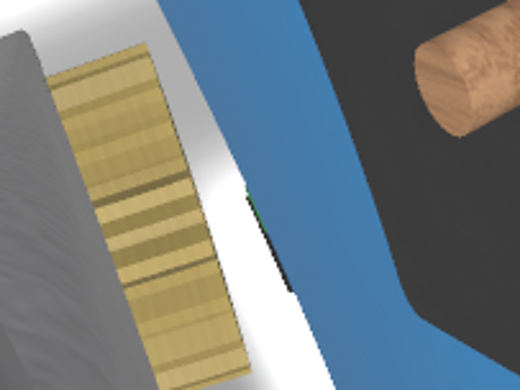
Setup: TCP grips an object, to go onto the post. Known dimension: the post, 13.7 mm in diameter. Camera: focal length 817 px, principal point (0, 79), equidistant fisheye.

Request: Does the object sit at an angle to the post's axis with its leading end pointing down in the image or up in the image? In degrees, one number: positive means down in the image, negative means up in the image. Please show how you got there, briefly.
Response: Leading end at (201, 206)
10 mm back along its center line: (125, 231)
If it were straight, that would be at (128, 238)
The difference has a component of 7.5 px up in the image
At about 7.93 px/mm, that's 7.5 / 7.93 = 0.9 mm
Its tail end leans asin(0.9 / 10) = 5° that way, so its leading end points down in the image
So: 5
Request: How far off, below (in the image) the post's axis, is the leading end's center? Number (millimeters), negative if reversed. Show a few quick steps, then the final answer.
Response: Leading end at (201, 206), post at (442, 90)
Gap along the axis ≈ 37.1 mm
Pushed straight on, it lands at (442, 90)
Its miss has a component of 0.2 px down in the image
Scale that way ≈ 7.4 px/mm
Offset = 0.2 / 7.4 = 0.0 mm
So: 0.0
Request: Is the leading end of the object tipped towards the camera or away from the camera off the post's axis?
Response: towards
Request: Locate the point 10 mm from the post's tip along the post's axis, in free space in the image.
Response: (383, 120)
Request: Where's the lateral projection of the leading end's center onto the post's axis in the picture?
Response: (201, 206)
